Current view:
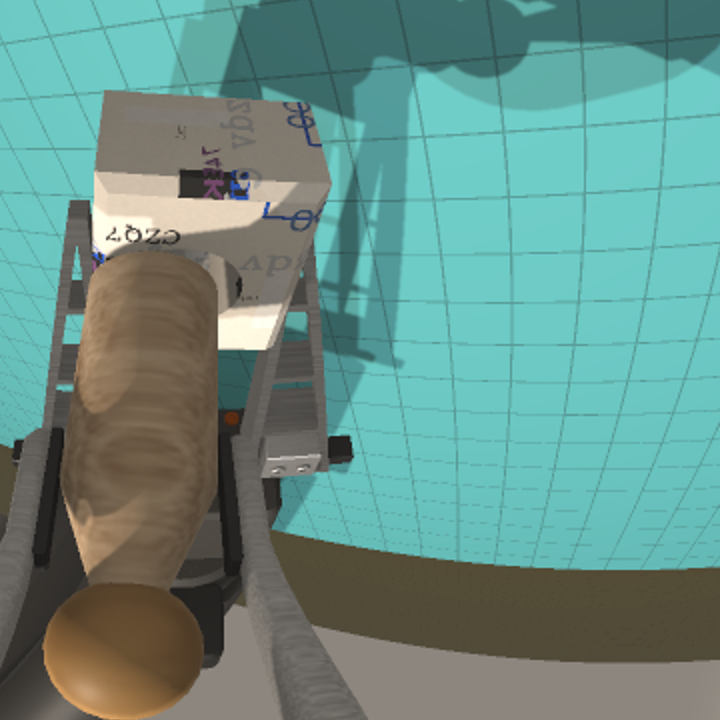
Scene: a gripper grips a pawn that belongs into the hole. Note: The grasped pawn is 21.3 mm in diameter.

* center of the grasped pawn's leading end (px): x=153, y=290
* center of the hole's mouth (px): x=179, y=289
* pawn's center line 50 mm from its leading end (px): x=129, y=589
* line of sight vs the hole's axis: 53°
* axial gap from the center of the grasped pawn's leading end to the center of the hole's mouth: 2.4 mm
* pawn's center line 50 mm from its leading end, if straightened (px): x=146, y=591
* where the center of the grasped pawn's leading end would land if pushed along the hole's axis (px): x=153, y=279

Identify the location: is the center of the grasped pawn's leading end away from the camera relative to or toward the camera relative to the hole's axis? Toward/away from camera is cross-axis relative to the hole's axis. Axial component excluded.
toward

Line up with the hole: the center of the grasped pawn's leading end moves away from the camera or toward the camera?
away

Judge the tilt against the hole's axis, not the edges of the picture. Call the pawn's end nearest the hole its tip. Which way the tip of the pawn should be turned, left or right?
It should be turned to the left.

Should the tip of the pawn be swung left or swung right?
It should be swung left.
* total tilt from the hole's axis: 2°
